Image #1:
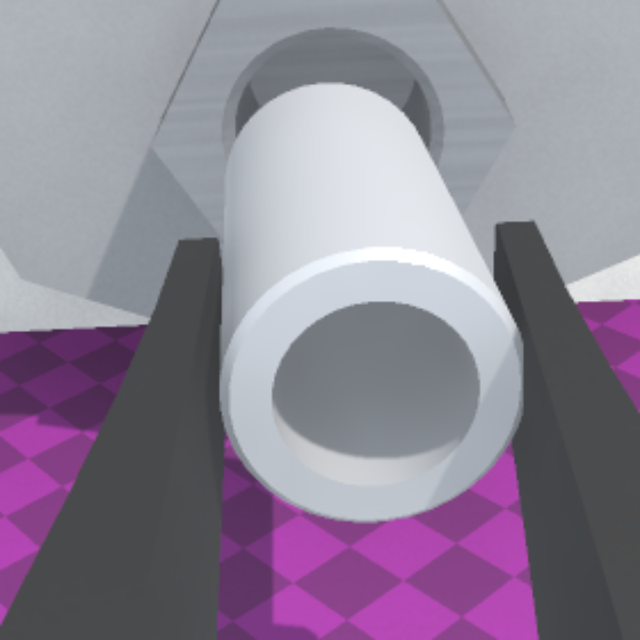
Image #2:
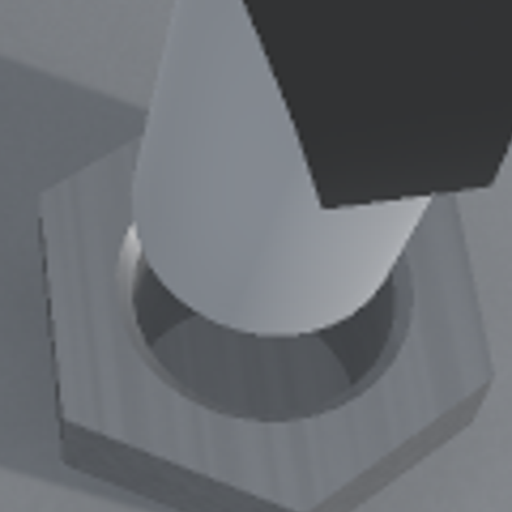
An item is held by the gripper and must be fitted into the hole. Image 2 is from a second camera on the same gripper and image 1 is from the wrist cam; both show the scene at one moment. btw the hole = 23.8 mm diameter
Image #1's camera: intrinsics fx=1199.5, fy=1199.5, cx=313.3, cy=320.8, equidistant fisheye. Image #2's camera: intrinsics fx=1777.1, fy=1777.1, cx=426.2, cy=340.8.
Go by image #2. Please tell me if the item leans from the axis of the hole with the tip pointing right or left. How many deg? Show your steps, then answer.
Tip at (268, 209)
10 mm back along its center line: (290, 153)
If it were straight, that would be at (279, 146)
The difference has a component of 12.2 px right
At about 12.74 px/mm, that's 12.2 / 12.74 = 1.0 mm
Its rear end leans asin(1.0 / 10) = 6° that way, so its tip points left
=> left, 6°

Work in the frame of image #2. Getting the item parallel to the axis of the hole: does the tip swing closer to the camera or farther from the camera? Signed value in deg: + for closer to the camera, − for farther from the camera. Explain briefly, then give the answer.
If it were straight, the item would be seen about 31° from end-on
It's seen about 28° from end-on
Its rear end leans 31 - 28 = 3° closer to the camera, so its tip points farther from the camera
=> 3

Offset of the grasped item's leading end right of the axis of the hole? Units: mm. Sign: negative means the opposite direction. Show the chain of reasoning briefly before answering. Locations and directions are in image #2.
Tip at (268, 209), hole at (266, 285)
Gap along the axis ≈ 12.6 mm
Pushed straight in, it lands at (255, 279)
Its miss has a component of 12.2 px left
Scale that way ≈ 11.16 px/mm
Offset = 12.2 / 11.16 = 1.1 mm
=> -1.1

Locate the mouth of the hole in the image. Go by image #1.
(333, 135)

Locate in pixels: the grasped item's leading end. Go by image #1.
(328, 182)

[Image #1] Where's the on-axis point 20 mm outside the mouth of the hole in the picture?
(334, 201)

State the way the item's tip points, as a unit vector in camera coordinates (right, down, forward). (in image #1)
[-0.06, -0.42, 0.91]

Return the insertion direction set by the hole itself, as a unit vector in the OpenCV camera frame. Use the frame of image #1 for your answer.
[0.01, -0.49, 0.87]

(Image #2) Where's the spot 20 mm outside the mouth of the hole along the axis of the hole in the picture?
(289, 169)

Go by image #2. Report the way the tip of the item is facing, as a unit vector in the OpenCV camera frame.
[-0.26, 0.38, 0.89]

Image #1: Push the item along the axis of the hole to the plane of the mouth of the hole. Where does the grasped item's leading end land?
(328, 142)

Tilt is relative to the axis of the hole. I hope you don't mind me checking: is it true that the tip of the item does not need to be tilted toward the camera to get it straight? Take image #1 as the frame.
No

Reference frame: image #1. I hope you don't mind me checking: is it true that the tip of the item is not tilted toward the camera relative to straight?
Yes
